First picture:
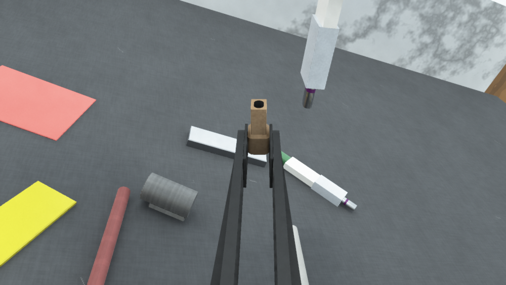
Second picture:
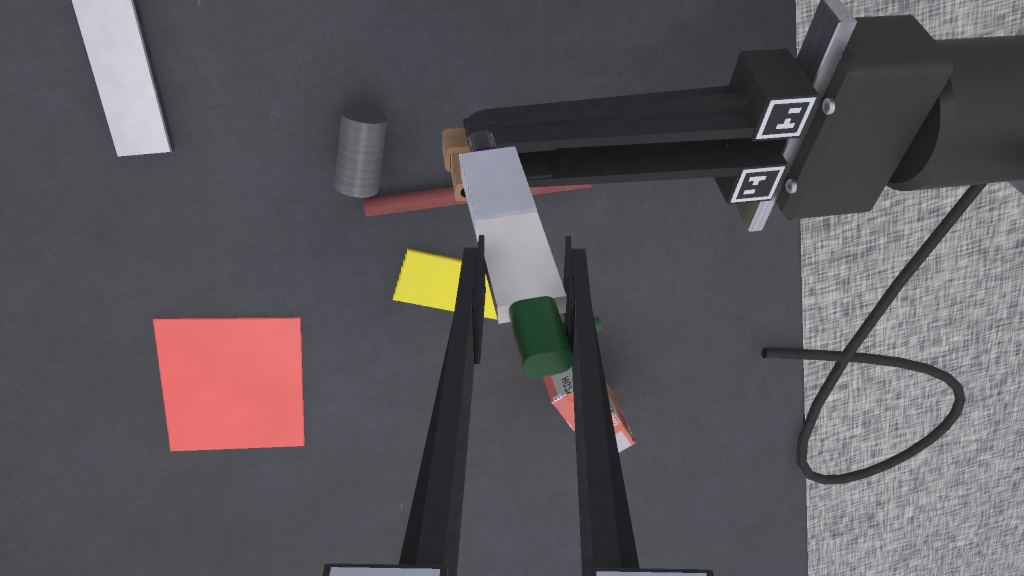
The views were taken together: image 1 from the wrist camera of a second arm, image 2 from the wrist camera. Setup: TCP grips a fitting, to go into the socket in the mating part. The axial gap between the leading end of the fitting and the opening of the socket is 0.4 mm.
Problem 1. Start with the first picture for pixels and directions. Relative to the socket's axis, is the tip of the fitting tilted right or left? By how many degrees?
Left, 7 degrees
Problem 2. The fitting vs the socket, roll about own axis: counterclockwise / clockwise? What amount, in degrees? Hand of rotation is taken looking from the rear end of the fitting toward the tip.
Counterclockwise, 5 degrees
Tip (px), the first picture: (306, 104)
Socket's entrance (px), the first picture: (258, 104)
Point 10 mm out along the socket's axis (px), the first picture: (258, 83)
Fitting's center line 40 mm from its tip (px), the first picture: (326, 16)
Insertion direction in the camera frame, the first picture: [0.00, 0.84, 0.55]
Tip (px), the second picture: (480, 137)
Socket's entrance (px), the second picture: (472, 192)
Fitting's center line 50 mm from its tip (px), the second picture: (516, 257)
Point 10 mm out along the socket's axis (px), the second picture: (477, 216)
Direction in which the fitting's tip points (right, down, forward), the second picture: [-0.20, -0.68, 0.70]
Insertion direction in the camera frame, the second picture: [-0.16, -0.77, 0.62]
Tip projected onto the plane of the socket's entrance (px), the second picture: (480, 135)
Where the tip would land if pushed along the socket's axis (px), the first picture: (306, 105)
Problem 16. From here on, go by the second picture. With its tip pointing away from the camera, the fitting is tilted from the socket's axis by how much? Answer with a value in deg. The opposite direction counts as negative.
7
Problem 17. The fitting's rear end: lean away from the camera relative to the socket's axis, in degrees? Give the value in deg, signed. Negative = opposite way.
-7
